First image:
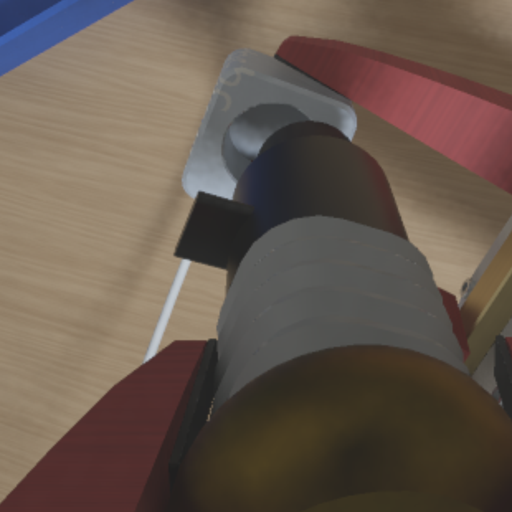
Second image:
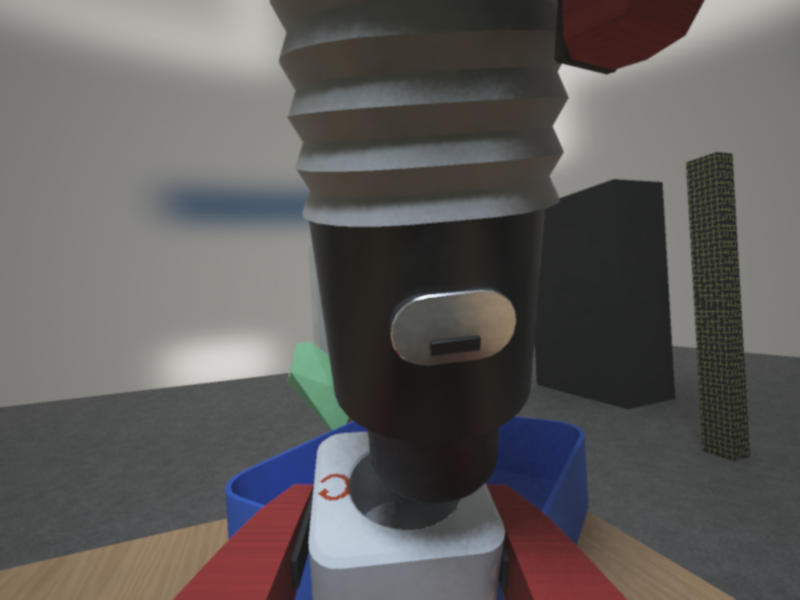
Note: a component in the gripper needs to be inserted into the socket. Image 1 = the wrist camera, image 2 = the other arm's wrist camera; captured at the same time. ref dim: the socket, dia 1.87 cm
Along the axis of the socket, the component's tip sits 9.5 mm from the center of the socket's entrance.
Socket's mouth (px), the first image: [272, 150]
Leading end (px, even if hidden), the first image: [306, 164]
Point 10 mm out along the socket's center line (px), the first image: [271, 171]
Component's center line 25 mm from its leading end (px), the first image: [318, 252]
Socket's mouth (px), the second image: [405, 479]
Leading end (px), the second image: [433, 452]
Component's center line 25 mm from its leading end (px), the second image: [427, 296]
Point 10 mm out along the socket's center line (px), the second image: [406, 428]
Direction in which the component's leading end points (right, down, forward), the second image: [0.06, 0.92, 0.39]
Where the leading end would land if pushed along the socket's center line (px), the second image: [430, 503]
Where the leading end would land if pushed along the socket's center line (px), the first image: [304, 144]
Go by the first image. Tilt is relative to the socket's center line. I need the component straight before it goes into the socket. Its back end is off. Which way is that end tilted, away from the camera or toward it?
Away from the camera.
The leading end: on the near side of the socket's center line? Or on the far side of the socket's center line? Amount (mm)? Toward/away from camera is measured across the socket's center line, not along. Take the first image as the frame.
1 mm to the near side
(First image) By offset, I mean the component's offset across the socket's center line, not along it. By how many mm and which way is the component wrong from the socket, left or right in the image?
6 mm right
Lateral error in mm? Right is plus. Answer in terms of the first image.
6 mm
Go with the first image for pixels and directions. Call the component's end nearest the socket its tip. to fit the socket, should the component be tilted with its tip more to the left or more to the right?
right
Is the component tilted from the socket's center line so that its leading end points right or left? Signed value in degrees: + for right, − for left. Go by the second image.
+4.1
